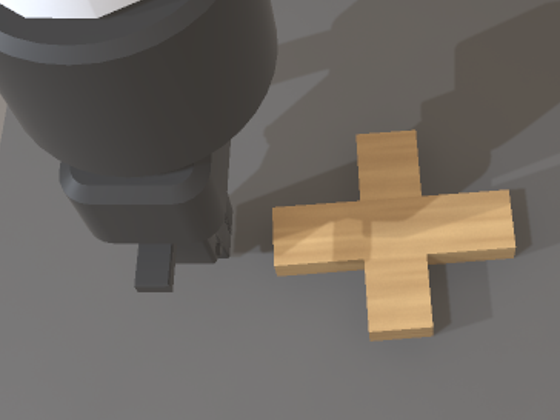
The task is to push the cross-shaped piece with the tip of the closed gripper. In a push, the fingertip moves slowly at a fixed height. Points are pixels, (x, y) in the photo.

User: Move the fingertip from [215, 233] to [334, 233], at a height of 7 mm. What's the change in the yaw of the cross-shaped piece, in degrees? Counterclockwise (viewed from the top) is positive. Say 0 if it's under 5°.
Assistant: 0
